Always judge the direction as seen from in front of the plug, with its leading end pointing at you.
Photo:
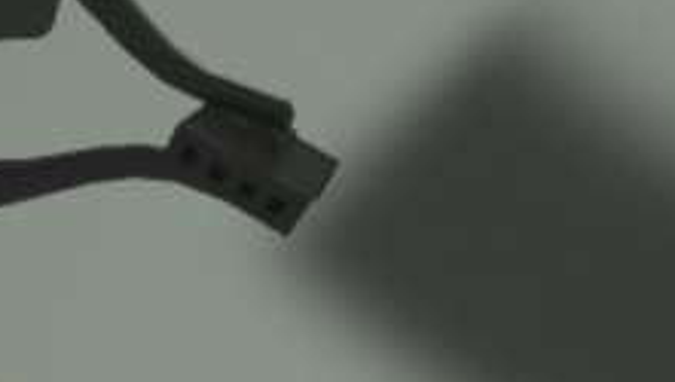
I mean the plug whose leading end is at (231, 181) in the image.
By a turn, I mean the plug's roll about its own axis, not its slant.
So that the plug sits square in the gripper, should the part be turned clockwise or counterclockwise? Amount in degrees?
Counterclockwise, 10 degrees
